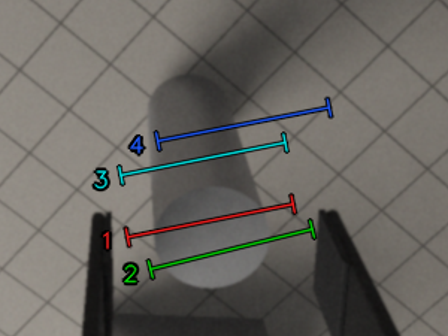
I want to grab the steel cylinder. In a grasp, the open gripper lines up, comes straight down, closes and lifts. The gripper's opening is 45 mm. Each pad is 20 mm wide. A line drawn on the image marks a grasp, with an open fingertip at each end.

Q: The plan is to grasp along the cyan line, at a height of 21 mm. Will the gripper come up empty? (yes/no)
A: no
